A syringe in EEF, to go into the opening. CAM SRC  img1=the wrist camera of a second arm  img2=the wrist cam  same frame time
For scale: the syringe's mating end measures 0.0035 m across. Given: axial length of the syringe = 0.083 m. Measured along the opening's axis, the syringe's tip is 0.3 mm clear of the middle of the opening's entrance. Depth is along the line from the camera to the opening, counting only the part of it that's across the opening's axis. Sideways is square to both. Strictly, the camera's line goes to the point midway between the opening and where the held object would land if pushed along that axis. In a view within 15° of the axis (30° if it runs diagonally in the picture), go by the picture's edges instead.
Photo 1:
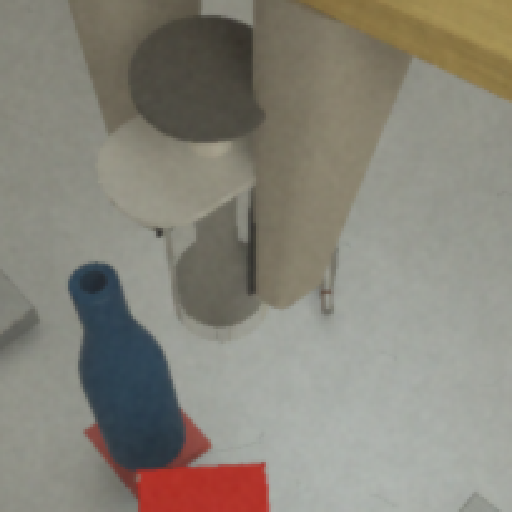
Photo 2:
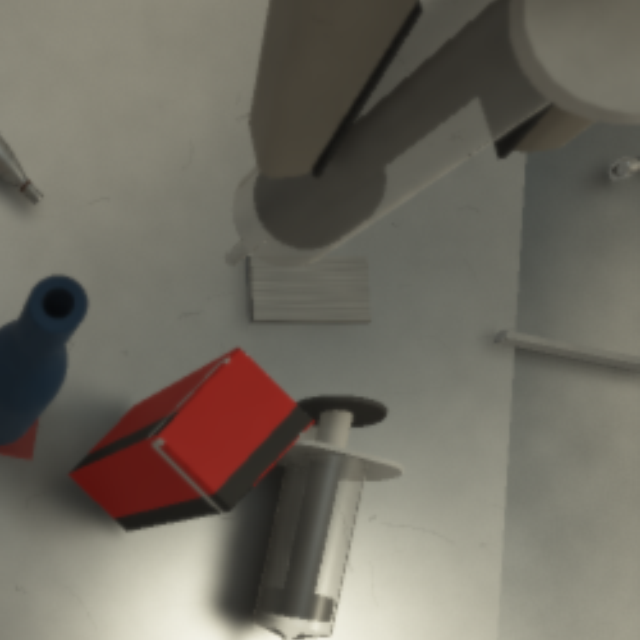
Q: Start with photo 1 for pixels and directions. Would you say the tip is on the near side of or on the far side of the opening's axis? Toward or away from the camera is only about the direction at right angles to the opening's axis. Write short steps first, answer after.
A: Photo 1: tip at [224, 338], opening at [93, 281]
Photo 2: tip at [231, 258], opening at [58, 303]
Let g be the gap along the axis, d the offset away from photo 1's camera, and s the offset to the right in photo 1
s ≈ 24.8 mm
In photo 1 it looks -20.1 mm out along the axis: 0.61 g + 0.79 d - 0.06 s = -20.1
In photo 2 it looks 24.9 mm across the axis (right is positive): -1.0 d + 0.04 s = 24.9
Solving: g = 0.5 mm, d = -23.9 mm
Final answer: Near side
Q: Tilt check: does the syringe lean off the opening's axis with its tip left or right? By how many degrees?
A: 3° left
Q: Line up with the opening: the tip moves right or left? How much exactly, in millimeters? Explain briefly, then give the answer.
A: Tip at [224, 338], opening at [93, 281]
Gap along the axis ≈ 0.3 mm
Pushed straight in, it lands at [224, 338]
Its miss has a component of 111.8 px right
Scale that way ≈ 4.51 px/mm
Offset = 111.8 / 4.51 = 24.8 mm
Final answer: 24.8 mm left
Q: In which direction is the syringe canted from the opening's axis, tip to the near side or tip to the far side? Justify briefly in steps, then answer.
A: Tip at [224, 338]
50 mm back along its center line: [214, 202]
If it were straight, that would be at [196, 186]
The difference has a component of 19.4 px to the near side
At about 4.36 px/mm, that's 19.4 / 4.36 = 4.4 mm
Its back end leans asin(4.4 / 50) = 5° that way, so its tip points to the far side
Final answer: Far side
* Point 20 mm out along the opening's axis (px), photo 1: [74, 226]
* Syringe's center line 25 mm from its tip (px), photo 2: [324, 181]
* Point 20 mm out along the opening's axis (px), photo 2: [87, 252]
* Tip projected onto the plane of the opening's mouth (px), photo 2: [230, 259]
